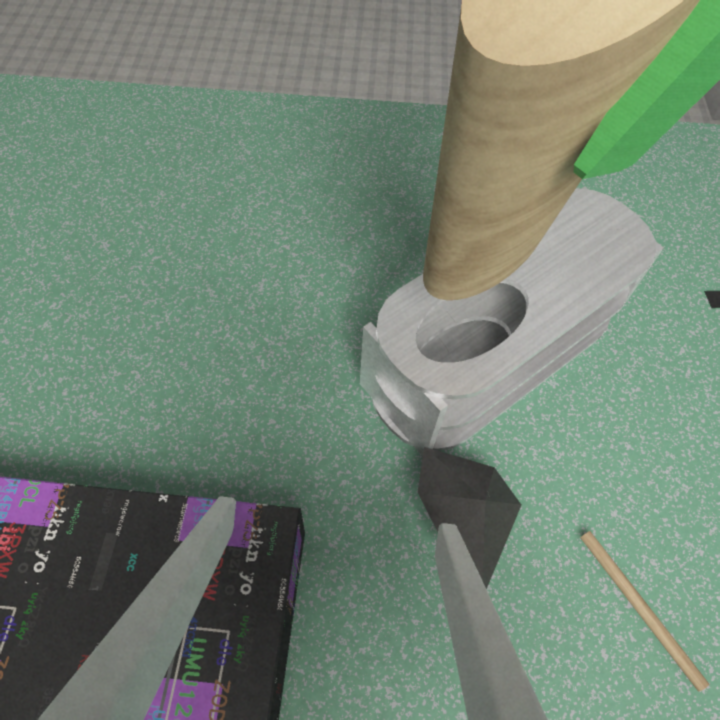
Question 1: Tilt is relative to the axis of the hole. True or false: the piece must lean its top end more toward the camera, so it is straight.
False
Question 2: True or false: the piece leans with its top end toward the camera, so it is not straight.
True
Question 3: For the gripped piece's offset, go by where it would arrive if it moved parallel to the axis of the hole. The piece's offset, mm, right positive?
-3 mm
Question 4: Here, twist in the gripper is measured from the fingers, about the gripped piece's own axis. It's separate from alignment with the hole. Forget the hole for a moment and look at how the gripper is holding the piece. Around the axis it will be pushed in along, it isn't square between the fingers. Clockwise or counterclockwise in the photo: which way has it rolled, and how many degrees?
clockwise, 2 degrees
